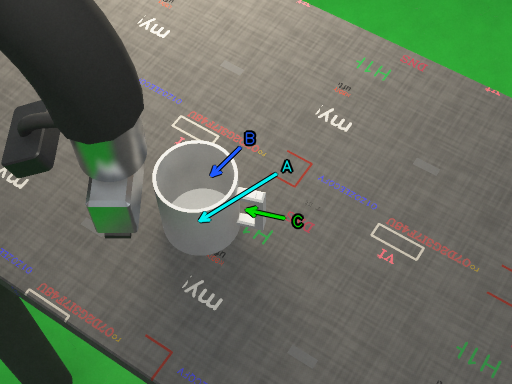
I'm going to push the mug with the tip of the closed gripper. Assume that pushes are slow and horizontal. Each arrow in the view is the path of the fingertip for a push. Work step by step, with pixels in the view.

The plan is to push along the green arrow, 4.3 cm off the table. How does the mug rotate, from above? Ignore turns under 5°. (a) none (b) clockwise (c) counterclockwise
Center of mass: (204, 203)
Path: (283, 218) to (247, 210)
Looking along the push, its line passes 0.1 cm right of the center of mass.
That leaves almost no lever to turn it.
Answer: a
